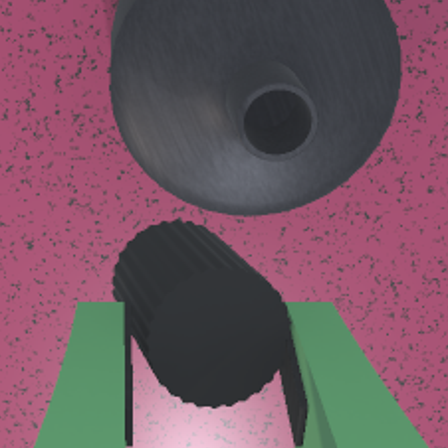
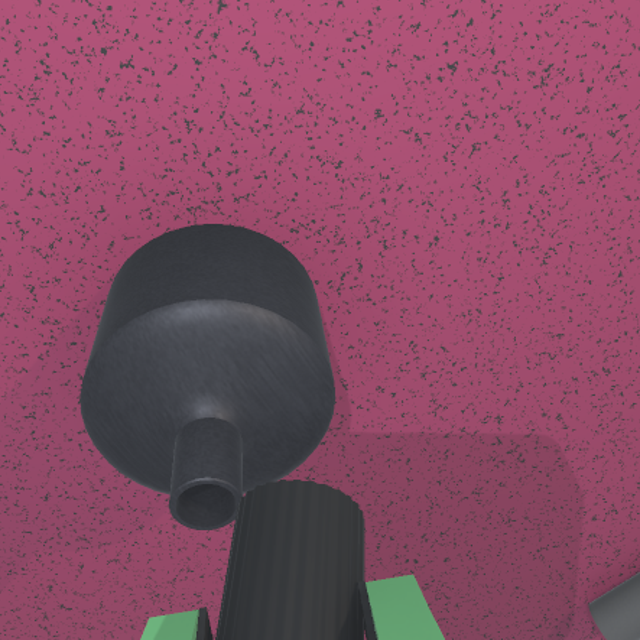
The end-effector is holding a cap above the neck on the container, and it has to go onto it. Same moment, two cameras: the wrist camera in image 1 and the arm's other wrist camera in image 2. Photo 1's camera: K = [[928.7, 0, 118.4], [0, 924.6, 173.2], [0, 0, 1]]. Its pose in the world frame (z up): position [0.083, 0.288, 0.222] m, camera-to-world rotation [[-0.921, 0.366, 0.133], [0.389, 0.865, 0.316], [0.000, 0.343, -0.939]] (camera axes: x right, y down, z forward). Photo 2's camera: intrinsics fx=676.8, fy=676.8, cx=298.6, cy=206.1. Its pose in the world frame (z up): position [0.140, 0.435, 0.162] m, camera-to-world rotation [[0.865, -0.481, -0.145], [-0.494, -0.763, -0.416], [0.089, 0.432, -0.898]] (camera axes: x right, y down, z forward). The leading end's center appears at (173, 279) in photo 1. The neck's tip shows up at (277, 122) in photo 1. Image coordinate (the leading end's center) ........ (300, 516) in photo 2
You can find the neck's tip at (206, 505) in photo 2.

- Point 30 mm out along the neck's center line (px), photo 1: (310, 182)
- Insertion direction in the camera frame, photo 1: [0.00, -0.34, 0.94]
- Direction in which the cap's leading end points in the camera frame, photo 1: [-0.19, -0.19, 0.96]
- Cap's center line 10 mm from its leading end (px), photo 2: (294, 581)
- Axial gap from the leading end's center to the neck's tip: 22 mm
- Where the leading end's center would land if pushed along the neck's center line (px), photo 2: (289, 416)
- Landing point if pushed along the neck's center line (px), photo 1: (166, 225)

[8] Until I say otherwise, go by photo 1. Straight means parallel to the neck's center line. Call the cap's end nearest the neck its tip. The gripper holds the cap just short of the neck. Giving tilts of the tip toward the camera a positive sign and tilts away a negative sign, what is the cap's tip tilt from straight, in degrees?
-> -5°

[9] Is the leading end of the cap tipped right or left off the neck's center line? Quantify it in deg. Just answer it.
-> 13° left

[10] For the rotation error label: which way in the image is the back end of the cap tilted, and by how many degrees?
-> Right, 13°

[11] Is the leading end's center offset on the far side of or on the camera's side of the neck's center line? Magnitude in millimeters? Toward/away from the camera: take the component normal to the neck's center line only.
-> 13 mm to the far side

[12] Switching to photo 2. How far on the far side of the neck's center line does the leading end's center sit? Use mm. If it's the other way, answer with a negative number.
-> -22
